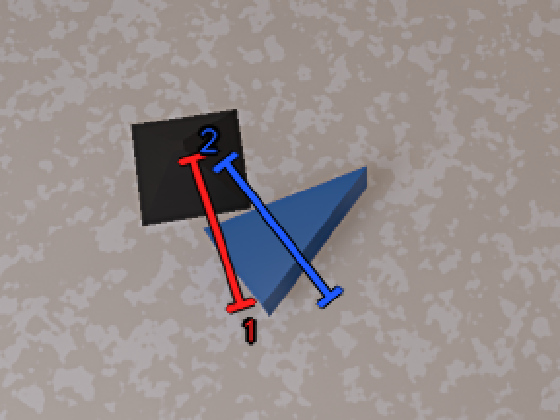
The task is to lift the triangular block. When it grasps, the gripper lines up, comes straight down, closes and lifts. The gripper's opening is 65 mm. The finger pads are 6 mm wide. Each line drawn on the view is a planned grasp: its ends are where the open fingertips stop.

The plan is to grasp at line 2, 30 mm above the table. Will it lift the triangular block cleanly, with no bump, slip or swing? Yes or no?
No
